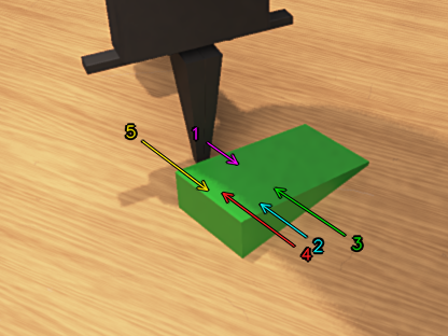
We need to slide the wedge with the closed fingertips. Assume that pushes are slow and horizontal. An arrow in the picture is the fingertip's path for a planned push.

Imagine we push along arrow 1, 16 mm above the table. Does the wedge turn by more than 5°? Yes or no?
No
